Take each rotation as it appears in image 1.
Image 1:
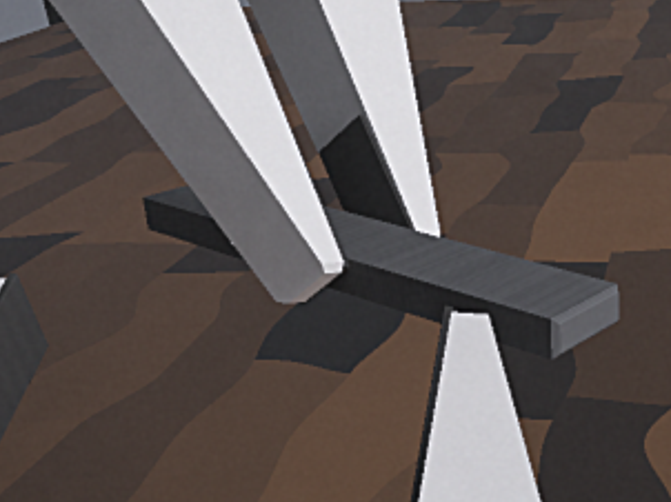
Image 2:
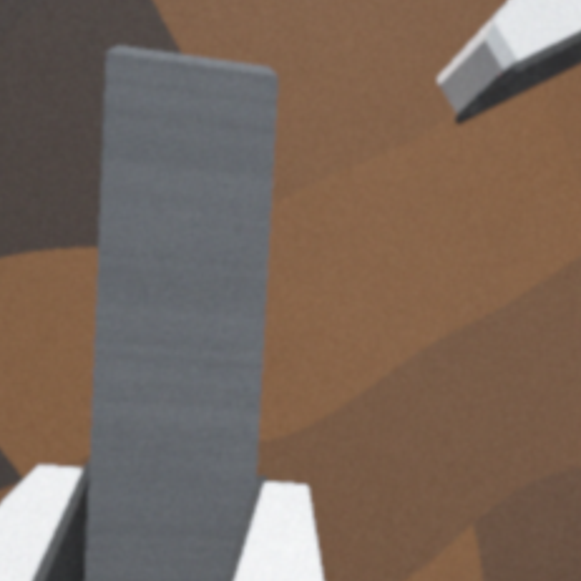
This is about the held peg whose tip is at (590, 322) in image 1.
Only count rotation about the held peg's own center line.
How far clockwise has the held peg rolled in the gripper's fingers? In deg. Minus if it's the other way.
-13
